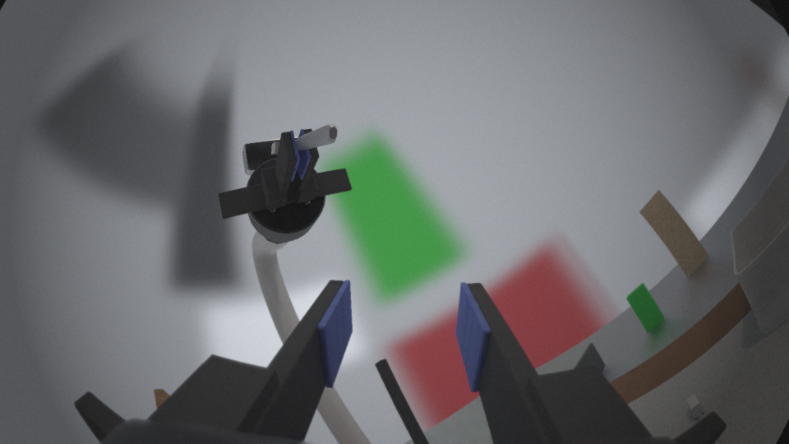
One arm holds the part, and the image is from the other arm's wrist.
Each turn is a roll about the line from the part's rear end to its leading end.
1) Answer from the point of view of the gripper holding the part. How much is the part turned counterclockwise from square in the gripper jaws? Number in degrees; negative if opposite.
12
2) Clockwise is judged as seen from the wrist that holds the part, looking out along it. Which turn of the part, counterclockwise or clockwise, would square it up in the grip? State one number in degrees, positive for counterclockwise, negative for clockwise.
-12
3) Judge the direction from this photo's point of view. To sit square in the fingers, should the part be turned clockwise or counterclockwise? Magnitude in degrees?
12 degrees counterclockwise
